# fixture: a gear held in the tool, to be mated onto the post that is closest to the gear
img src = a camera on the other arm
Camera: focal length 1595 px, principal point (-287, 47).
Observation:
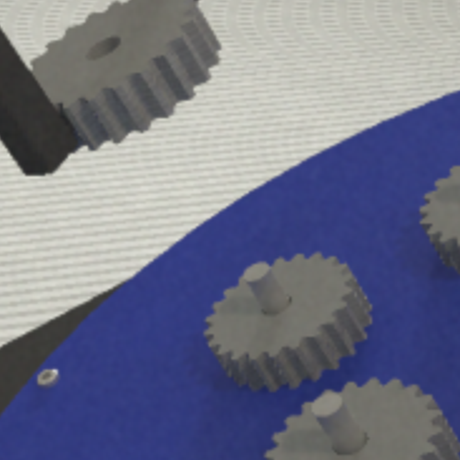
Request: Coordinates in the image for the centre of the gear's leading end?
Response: (129, 90)
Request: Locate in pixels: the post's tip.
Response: (326, 404)
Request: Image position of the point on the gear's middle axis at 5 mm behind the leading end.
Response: (116, 68)
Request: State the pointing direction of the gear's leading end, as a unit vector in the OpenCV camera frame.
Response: [0.56, 0.79, 0.26]
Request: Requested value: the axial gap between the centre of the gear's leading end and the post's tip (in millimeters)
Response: 80.9
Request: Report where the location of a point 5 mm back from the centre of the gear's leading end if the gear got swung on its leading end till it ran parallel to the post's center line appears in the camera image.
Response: (116, 68)
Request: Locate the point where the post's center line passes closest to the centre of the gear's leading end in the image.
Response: (126, 86)
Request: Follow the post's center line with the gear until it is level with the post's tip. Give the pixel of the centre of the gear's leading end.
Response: (330, 409)
